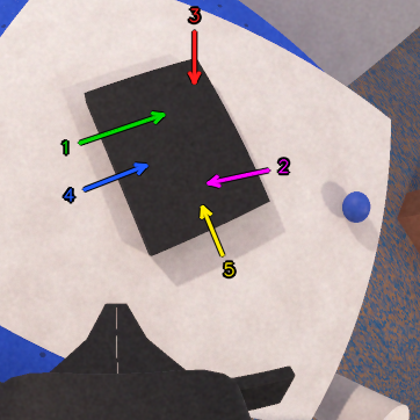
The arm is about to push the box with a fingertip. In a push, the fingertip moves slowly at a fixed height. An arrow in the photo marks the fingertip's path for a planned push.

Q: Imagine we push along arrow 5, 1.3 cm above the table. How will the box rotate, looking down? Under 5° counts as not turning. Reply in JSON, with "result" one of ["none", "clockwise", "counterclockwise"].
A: {"result": "none"}
